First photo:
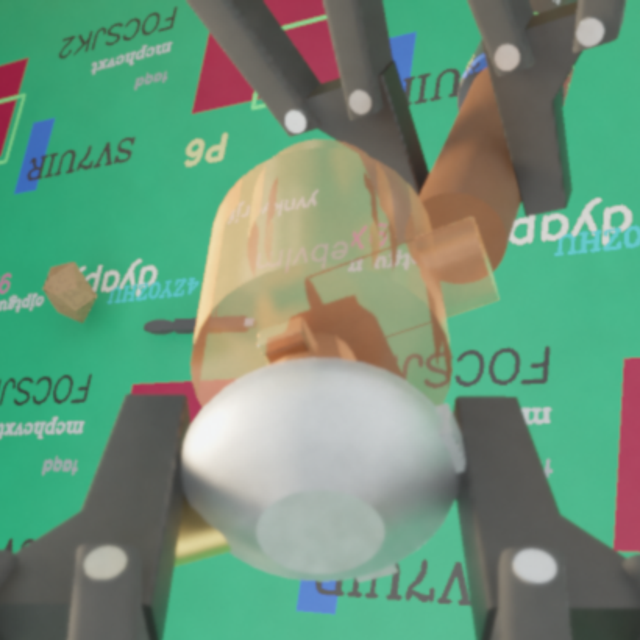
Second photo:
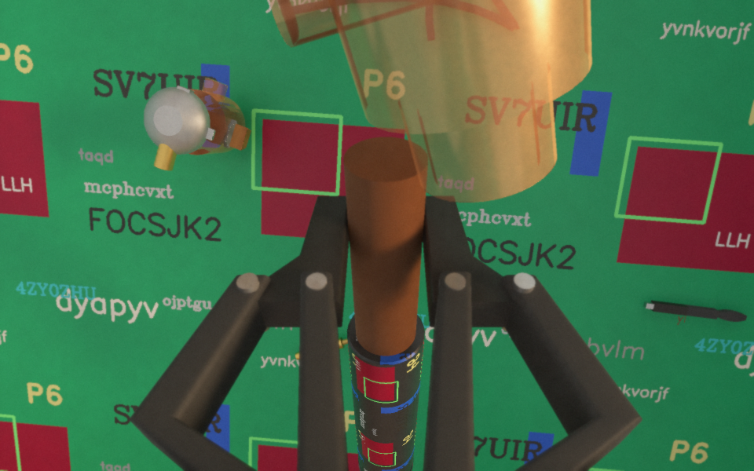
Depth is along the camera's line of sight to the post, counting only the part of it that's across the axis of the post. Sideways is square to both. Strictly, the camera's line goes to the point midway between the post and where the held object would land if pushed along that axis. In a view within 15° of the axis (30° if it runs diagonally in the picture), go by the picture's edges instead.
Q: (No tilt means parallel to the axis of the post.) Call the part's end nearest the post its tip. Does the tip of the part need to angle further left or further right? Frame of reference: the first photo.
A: Further right
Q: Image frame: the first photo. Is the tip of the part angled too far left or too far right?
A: Too far left
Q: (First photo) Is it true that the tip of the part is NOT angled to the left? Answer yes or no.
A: no
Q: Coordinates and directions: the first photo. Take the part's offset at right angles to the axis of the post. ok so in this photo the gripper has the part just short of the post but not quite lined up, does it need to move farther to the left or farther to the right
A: farther to the right
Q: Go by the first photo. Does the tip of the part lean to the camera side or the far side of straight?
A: It leans to the far side, by 7°.
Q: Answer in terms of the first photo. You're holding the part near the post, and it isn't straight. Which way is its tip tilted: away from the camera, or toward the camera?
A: away
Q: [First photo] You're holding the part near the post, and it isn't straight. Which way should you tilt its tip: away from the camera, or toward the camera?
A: toward
